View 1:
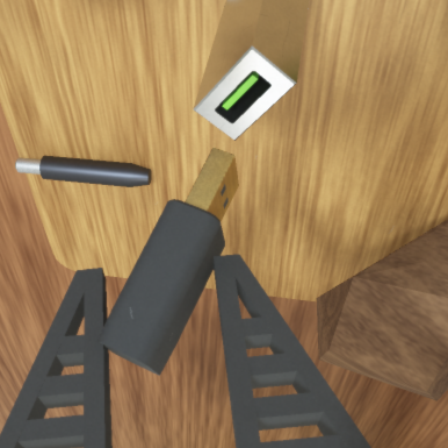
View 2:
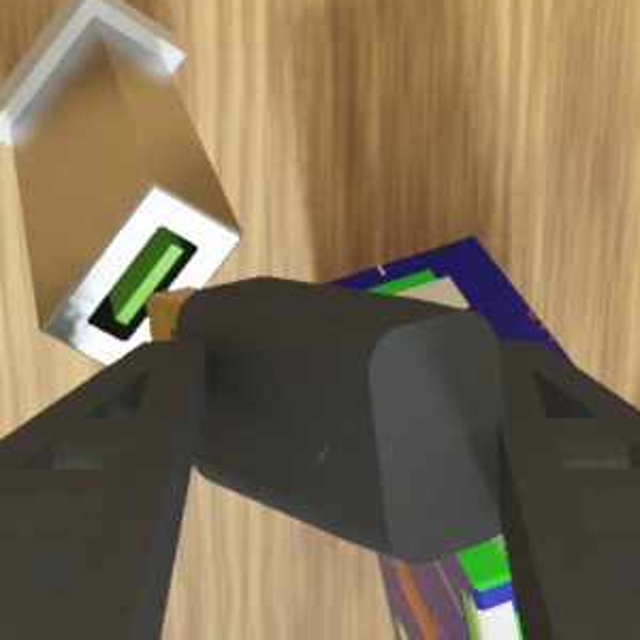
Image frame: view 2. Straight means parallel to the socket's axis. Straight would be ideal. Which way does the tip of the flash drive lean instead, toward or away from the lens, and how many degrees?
Away from the lens, 18°
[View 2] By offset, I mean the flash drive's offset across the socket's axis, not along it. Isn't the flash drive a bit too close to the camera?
Yes
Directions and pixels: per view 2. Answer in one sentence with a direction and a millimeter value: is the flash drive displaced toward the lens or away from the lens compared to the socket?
It is displaced 2.3 mm toward the lens.
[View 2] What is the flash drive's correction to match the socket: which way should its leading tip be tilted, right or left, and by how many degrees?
Right, 21 degrees
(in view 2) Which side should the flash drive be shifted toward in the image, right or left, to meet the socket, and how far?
Left, 0.9 mm
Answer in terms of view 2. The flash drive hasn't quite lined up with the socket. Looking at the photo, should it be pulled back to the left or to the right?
It should be pulled back to the left.
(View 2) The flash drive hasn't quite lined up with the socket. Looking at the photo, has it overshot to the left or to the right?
It has overshot to the right.
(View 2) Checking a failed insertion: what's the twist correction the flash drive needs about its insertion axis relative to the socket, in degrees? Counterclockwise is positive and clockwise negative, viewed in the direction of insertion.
-37°
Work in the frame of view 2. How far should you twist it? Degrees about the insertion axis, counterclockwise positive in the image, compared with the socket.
-37
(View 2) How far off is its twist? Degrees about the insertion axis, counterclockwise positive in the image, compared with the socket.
+37
